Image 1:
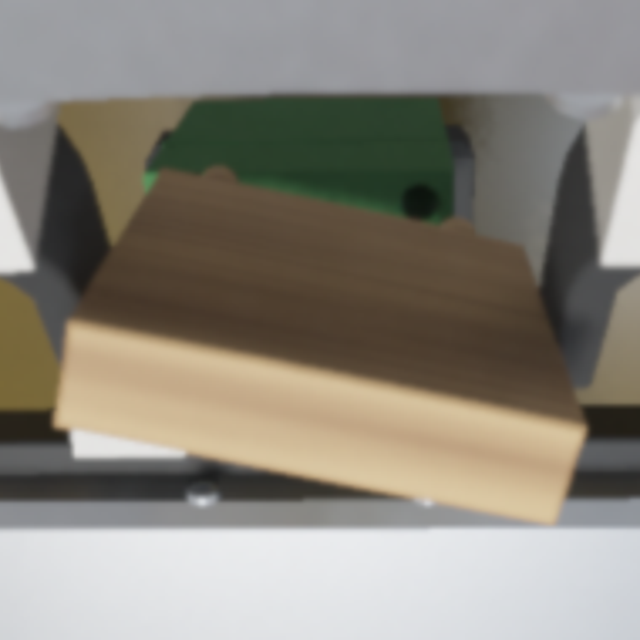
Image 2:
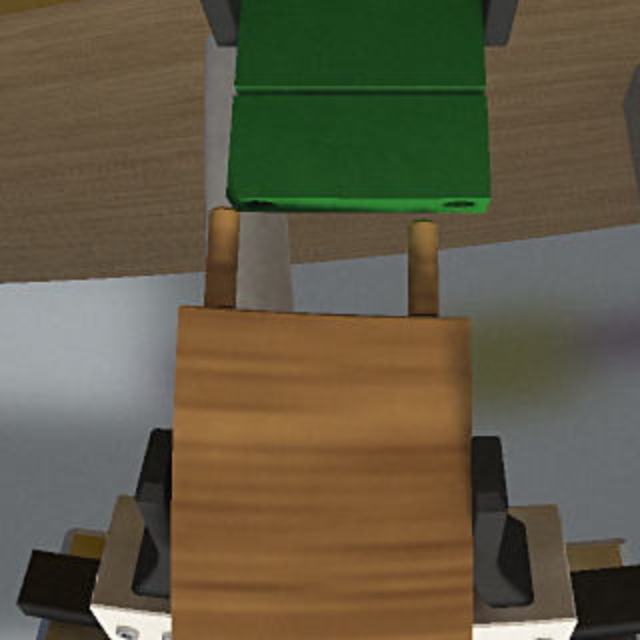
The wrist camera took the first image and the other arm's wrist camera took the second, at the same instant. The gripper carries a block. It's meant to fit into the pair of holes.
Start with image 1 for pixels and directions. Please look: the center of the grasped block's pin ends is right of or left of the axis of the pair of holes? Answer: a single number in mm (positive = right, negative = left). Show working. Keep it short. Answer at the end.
Tip at x=338, y=207, pair of holes at x=299, y=204
Gap along the axis ≈ 1.5 mm
Pushed straight in, it lands at x=338, y=204
Its miss has a component of 39.4 px right
Scale that way ≈ 8.24 px/mm
Offset = 39.4 / 8.24 = 4.8 mm
Answer: 4.8
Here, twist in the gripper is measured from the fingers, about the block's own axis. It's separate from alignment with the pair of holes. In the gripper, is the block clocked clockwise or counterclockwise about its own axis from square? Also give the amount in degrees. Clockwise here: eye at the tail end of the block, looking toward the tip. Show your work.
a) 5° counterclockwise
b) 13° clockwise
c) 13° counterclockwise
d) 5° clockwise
Across its tip, its midline runs from x=202, y=179 to x=474, y=237
Square in the fingers, that would run from x=199, y=209 to x=478, y=207
So it's rolled about 13° clockwise
Answer: b
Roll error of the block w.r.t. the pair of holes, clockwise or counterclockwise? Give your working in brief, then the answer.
Across its tip, its midline runs from x=202, y=179 to x=474, y=237
Matched to the pair of holes, that would run from x=199, y=209 to x=478, y=207
So it's rolled about 13° clockwise
Answer: clockwise
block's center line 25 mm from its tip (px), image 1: x=332, y=270
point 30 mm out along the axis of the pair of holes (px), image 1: x=283, y=281
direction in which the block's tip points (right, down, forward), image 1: [-0.01, -0.46, 0.89]
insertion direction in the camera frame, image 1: [-0.01, -0.46, 0.89]
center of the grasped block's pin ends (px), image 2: x=325, y=216
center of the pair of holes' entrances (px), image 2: x=358, y=206
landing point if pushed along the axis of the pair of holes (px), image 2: x=325, y=206
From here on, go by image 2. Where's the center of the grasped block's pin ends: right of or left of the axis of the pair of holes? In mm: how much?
4.8 mm left
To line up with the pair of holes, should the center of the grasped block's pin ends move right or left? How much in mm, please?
4.8 mm right
